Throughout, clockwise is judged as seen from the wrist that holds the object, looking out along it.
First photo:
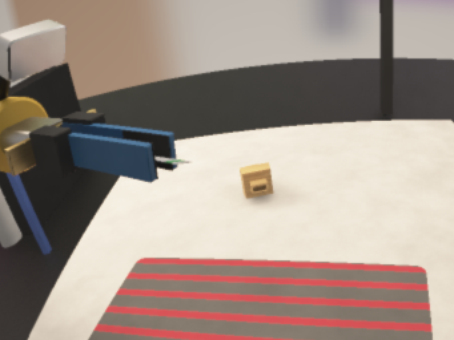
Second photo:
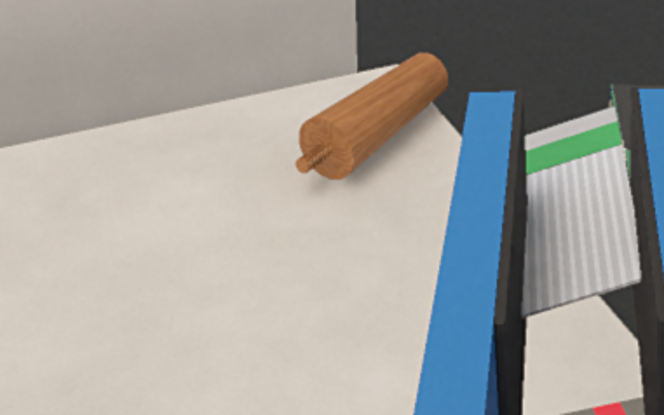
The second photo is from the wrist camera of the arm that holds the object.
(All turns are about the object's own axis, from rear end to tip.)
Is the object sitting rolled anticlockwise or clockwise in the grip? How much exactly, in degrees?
18 degrees anticlockwise

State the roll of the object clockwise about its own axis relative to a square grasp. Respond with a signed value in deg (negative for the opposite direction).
-18
